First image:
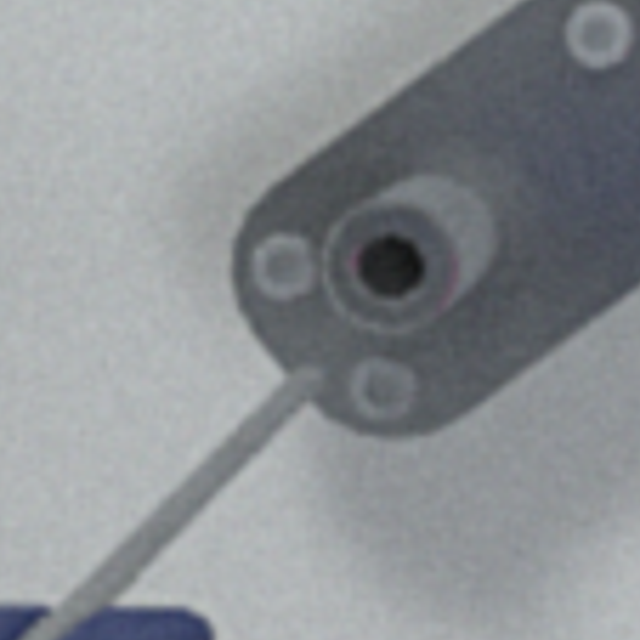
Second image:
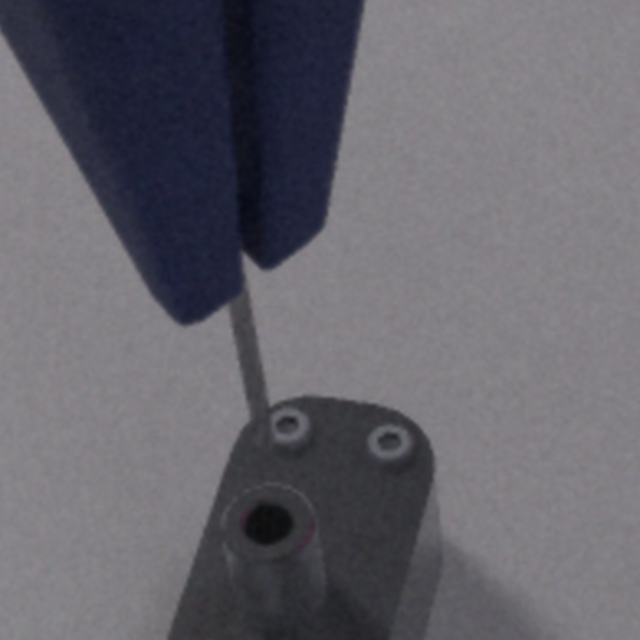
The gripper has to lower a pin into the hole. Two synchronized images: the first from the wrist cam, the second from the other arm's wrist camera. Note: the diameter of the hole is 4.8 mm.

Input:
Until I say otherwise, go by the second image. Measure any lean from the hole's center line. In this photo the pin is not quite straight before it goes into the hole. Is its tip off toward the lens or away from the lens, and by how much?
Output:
Away from the lens, 9°

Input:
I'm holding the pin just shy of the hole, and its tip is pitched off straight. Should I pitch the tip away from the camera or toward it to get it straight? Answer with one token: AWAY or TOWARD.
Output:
TOWARD

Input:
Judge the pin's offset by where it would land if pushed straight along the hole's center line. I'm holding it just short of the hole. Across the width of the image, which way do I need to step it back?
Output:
To the left.

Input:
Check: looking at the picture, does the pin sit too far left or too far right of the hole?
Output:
Too far right

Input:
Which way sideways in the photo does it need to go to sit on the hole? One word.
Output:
left

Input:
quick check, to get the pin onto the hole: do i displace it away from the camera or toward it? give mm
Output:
away from the camera, 3.3 mm

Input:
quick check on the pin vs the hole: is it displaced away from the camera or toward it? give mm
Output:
toward the camera, 3.3 mm

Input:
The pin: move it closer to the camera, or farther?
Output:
Farther
